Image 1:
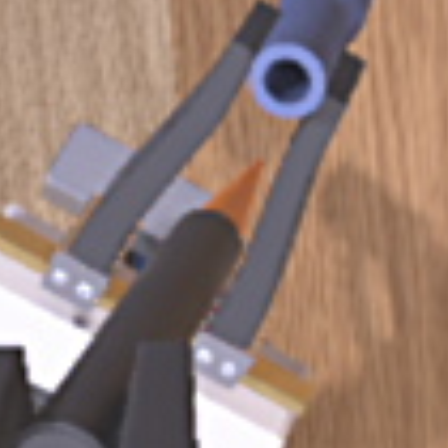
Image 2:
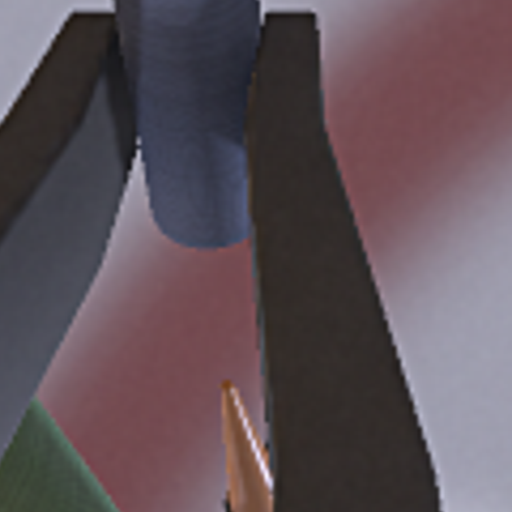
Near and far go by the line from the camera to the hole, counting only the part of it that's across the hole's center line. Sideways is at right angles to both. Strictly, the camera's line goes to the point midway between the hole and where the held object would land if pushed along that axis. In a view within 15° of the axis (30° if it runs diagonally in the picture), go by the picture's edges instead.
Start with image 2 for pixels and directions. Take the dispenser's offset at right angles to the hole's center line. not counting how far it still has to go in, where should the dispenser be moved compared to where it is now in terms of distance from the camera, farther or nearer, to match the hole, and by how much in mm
nearer, 1.3 mm
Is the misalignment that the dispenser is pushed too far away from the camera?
Yes
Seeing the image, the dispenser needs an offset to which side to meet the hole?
The right
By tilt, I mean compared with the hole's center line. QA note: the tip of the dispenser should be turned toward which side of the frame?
Right
